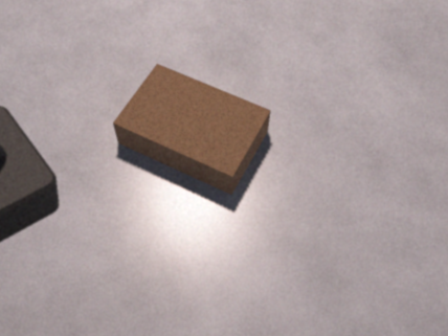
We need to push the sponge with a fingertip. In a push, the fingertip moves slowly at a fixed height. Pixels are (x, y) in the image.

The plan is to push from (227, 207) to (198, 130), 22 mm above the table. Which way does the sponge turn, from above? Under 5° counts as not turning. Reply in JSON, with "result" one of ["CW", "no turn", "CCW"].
{"result": "CCW"}
